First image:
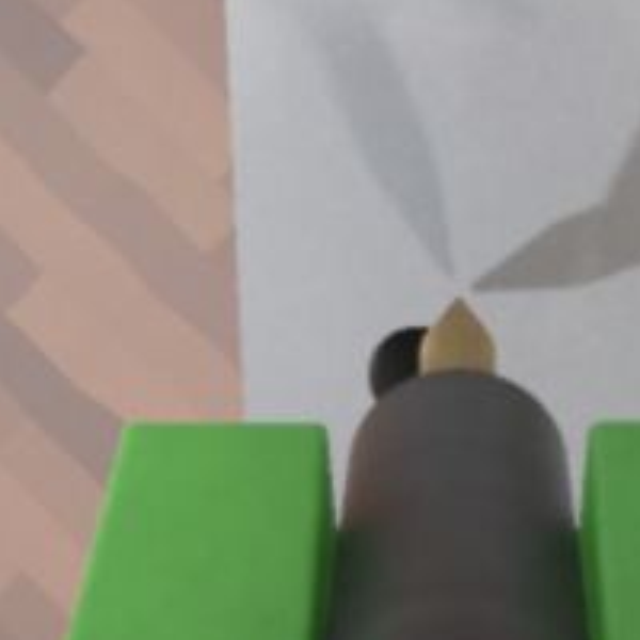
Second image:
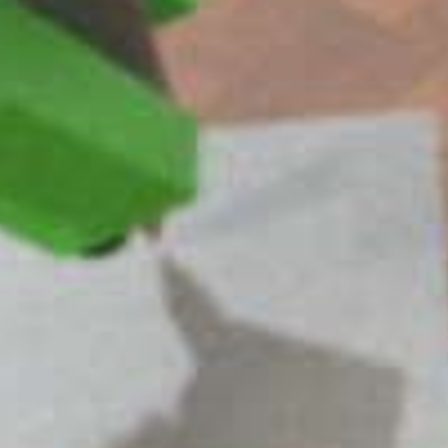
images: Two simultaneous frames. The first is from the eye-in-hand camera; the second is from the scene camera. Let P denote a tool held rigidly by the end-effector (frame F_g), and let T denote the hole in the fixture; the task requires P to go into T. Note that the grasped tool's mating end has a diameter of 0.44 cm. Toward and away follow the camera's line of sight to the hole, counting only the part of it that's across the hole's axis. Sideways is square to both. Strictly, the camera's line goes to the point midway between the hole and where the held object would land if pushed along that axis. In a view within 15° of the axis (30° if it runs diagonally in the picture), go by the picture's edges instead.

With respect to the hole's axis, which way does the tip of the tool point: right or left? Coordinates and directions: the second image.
Right

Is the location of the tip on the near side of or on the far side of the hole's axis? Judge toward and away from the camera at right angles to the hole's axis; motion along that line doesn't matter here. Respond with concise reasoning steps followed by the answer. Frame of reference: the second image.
The second image: tip at [155, 240], hole at [97, 231]
The first image: tip at [458, 302], hole at [420, 378]
Let g be the gap along the axis, d the offset away from the second image's camera, and s the offset to the right in the second image
s ≈ 5.2 mm
In the second image it looks -2.0 mm out along the axis: 0.66 g + 0.75 d - 0.01 s = -2.0
In the first image it looks 0.3 mm across the axis (right is positive): -0.85 d - 0.53 s = 0.3
Solving: g = 1.1 mm, d = -3.6 mm
=> Near side

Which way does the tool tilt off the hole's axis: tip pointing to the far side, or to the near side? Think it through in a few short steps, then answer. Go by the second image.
Tip at [155, 240]
30 mm back along its center line: [98, 70]
If it were straight, that would be at [114, 24]
The difference has a component of 38.5 px to the near side
At about 8.2 px/mm, that's 38.5 / 8.2 = 4.7 mm
Its tail end leans asin(4.7 / 30) = 9° that way, so its tip points to the far side
=> Far side
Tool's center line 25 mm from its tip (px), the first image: [457, 545]
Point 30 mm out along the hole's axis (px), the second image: [52, 16]
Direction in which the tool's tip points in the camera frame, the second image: [0.07, 0.54, 0.84]
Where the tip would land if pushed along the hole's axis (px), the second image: [157, 248]
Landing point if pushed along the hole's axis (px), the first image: [461, 294]

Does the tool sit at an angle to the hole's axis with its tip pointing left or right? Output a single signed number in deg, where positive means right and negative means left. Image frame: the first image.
-10

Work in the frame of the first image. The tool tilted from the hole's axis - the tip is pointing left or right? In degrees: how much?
Left, 10 degrees

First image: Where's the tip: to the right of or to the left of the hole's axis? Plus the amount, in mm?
Right, 0.3 mm
